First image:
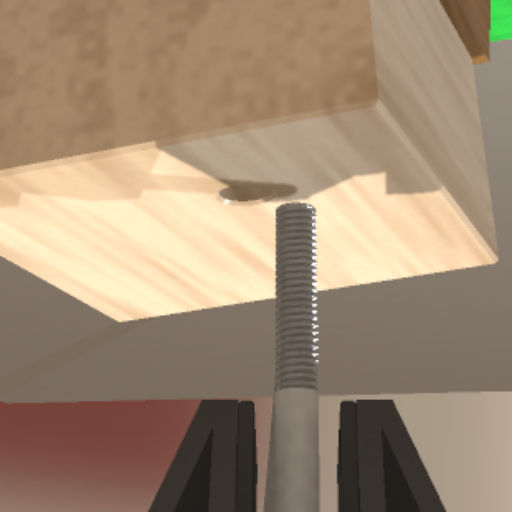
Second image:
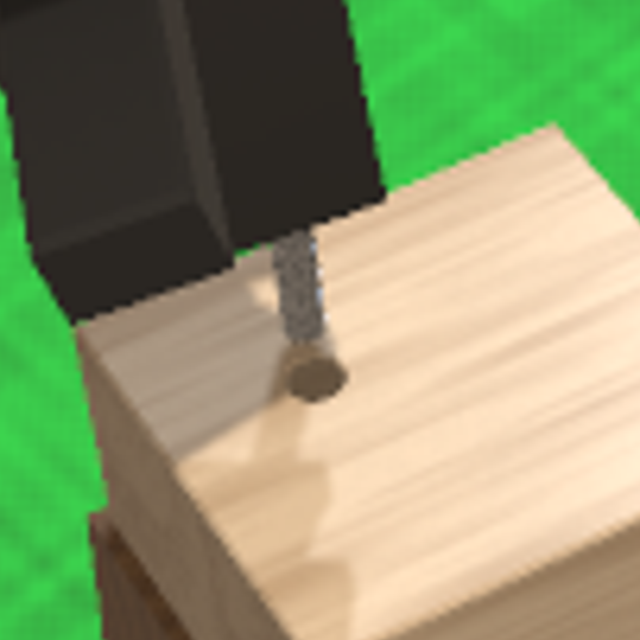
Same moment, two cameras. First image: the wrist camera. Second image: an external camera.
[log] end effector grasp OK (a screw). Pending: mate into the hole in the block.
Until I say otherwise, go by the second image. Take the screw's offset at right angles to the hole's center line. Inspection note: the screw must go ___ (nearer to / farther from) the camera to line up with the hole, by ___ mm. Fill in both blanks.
Nearer to, 3.5 mm

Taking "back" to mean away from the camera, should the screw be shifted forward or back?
forward

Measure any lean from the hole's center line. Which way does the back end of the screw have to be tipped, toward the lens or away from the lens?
Away from the lens

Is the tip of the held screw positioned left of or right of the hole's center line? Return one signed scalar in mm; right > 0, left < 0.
-0.2

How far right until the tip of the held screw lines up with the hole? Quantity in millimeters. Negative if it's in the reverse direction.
0.2
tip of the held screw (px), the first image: (295,209)
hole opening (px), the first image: (246,195)
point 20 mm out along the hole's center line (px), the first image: (258,491)
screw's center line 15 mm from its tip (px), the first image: (296,428)
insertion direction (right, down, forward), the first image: [-0.06, -0.86, 0.51]
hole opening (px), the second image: (315,377)
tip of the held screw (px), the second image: (304,327)
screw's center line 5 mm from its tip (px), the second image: (297,274)
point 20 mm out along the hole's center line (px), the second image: (282,147)
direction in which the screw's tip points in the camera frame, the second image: [0.02, 0.62, 0.79]
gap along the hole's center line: 1.2 mm
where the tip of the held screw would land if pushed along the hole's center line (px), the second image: (306,340)
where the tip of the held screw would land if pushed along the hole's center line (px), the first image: (294,192)
